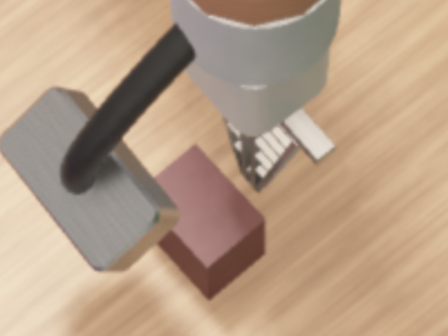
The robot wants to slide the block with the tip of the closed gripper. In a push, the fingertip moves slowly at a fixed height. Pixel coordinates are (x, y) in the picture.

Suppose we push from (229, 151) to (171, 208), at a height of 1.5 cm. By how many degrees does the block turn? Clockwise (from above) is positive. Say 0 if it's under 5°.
-23
